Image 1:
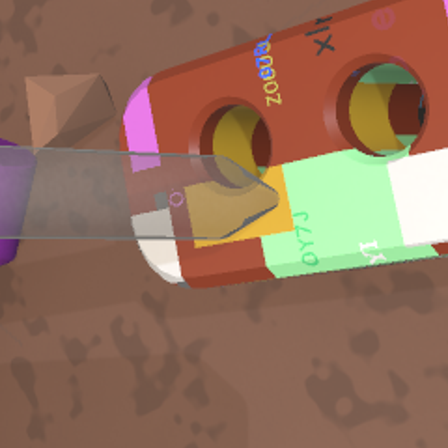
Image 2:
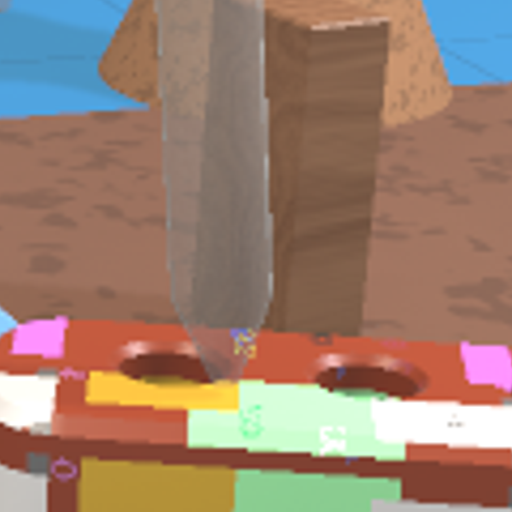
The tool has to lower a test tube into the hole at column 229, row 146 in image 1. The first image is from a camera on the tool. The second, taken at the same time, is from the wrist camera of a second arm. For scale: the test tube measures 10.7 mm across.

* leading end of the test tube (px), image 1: (271, 198)
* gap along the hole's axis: 1 mm
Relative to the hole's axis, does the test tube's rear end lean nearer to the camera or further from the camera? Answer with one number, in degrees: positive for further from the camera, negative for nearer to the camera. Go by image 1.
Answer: 7
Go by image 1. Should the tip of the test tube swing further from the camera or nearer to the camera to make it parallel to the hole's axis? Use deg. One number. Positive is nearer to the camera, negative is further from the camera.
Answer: -7
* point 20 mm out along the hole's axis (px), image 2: (182, 188)
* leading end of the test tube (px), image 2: (225, 383)
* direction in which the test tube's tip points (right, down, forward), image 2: [0.05, 0.95, 0.31]
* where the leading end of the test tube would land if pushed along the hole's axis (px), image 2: (224, 395)
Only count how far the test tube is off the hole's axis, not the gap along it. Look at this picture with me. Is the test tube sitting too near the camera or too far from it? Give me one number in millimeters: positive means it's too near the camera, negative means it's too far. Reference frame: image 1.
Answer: +7 mm
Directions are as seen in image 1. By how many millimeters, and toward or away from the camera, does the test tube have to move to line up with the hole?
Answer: 7 mm away from the camera.
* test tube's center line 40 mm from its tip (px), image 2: (209, 6)
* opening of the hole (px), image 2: (170, 363)
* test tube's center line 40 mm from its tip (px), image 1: (20, 192)
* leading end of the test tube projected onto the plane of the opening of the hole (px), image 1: (277, 198)
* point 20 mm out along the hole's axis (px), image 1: (128, 148)
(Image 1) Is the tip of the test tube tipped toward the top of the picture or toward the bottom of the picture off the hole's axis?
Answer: down
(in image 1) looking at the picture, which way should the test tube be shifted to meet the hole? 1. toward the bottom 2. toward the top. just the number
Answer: 2
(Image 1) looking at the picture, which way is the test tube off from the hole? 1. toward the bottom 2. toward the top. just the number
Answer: 1
